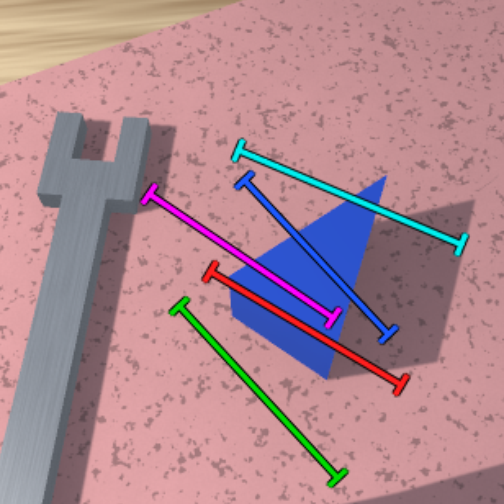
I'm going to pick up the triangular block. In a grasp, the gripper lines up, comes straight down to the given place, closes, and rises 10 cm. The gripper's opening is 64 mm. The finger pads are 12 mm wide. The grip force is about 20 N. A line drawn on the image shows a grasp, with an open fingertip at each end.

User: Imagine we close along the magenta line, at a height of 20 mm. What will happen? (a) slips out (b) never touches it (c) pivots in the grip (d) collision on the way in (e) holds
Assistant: d
